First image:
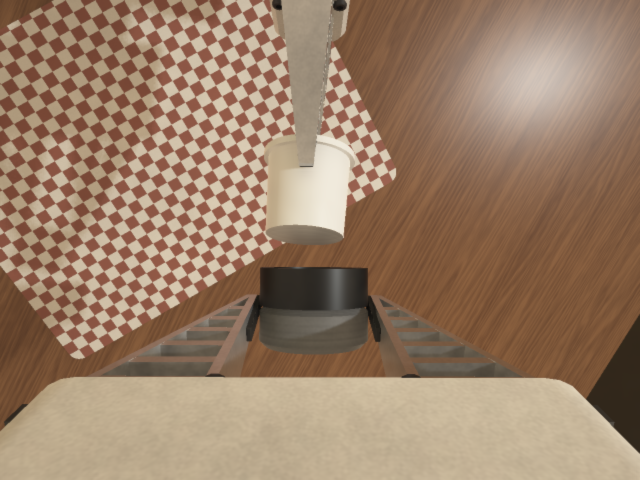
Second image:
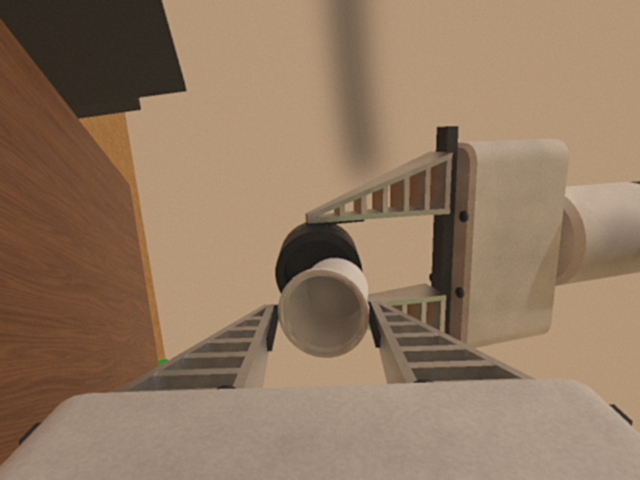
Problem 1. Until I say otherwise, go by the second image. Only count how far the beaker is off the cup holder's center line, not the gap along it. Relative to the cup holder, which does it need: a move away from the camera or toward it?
toward
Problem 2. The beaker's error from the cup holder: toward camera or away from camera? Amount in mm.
Away from camera, 3 mm.
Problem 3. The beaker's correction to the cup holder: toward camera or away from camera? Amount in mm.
Toward camera, 3 mm.
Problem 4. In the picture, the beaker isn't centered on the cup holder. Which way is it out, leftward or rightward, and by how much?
Rightward, 6 mm
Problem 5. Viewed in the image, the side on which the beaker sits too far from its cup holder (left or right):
Right
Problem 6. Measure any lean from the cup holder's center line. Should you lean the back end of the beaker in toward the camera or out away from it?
away
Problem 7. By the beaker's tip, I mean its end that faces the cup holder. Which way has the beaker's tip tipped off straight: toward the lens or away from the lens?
Away from the lens, by 3°.
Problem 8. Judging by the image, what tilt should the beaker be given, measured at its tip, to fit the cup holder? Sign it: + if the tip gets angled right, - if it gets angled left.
-11°
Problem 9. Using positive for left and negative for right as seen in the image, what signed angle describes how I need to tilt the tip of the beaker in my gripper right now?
11°
